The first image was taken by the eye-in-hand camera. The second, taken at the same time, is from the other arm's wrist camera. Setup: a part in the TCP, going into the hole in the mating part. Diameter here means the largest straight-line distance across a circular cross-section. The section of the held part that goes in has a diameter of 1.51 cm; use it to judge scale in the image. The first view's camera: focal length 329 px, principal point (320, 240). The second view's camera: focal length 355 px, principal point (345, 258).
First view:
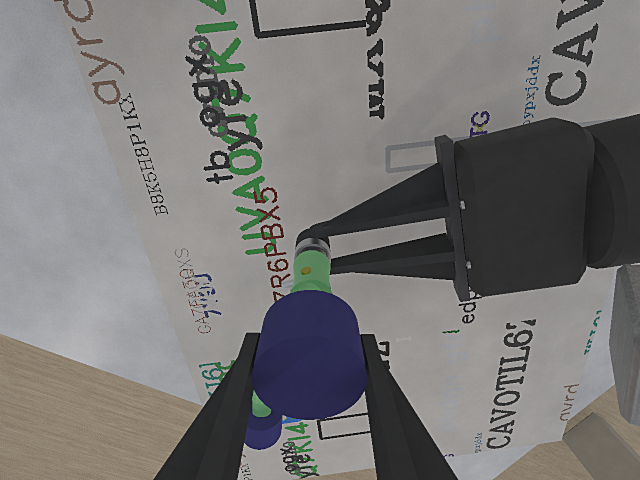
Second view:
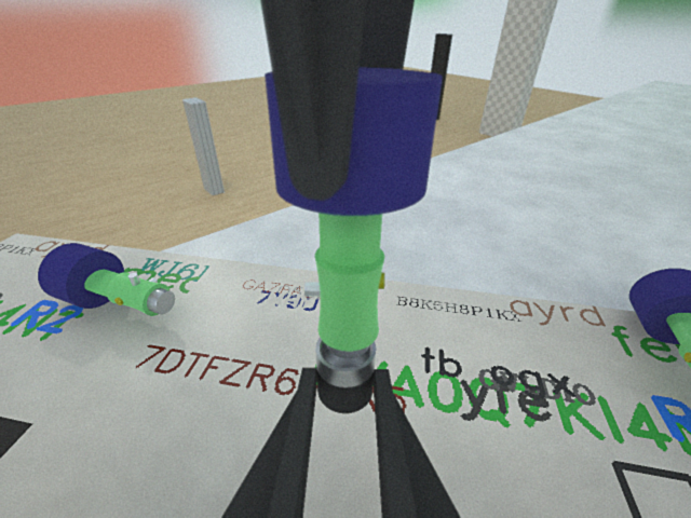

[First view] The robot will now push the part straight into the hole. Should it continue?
Yes. It's lined up and straight, so slide it straight in.
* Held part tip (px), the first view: (311, 261)
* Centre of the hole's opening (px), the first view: (312, 260)
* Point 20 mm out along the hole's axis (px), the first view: (312, 279)
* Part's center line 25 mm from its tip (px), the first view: (311, 285)
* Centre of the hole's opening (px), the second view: (345, 347)
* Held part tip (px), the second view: (348, 342)
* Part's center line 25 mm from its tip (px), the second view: (349, 284)
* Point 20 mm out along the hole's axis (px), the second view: (346, 302)
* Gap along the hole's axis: 2.0 mm
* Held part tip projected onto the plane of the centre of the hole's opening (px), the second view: (348, 347)
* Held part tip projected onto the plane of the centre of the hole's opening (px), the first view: (311, 259)
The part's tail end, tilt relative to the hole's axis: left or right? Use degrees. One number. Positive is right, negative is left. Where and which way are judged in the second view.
0
